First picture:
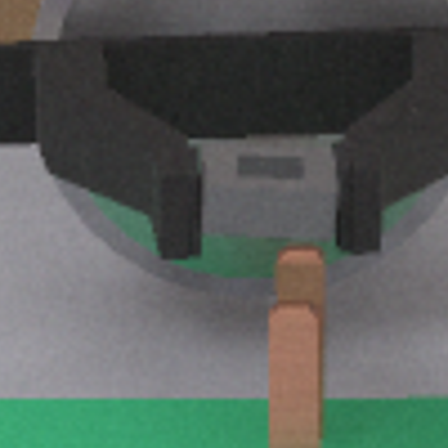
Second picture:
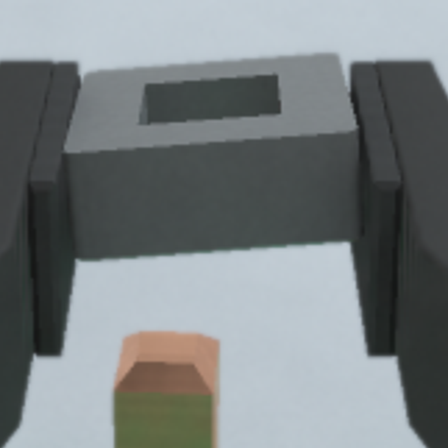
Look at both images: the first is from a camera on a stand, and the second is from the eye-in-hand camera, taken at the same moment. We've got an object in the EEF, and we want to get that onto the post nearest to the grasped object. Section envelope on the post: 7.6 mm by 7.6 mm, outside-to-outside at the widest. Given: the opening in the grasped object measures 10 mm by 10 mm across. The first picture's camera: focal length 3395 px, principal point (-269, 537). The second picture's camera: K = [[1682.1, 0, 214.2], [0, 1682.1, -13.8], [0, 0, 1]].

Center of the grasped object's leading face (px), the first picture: (266, 216)
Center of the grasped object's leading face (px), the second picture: (219, 201)
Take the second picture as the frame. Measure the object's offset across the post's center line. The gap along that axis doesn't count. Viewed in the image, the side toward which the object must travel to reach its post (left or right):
Left
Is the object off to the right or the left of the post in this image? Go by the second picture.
The right
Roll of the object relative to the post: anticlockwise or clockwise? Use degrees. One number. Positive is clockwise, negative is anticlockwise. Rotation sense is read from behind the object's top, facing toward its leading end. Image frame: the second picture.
-3
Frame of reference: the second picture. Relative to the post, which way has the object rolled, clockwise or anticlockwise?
Anticlockwise
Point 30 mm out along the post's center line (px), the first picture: (292, 110)
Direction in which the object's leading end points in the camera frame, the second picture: [0.08, 0.97, 0.23]
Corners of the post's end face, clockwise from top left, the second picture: (141, 330), (197, 332), (193, 363), (136, 361)
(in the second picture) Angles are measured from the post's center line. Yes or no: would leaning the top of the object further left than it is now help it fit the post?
no
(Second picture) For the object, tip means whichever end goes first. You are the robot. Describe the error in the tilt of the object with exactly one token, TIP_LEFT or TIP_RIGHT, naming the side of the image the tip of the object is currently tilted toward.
TIP_RIGHT
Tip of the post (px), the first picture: (293, 304)
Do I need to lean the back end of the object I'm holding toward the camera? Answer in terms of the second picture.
Yes.
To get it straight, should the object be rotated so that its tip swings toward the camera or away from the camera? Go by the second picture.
Away from the camera
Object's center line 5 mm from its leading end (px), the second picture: (213, 137)
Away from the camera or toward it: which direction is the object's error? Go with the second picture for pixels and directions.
Toward the camera.
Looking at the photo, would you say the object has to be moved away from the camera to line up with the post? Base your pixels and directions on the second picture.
Yes
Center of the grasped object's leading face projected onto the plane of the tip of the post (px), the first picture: (267, 301)
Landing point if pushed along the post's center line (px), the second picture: (219, 359)
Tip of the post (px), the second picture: (167, 346)
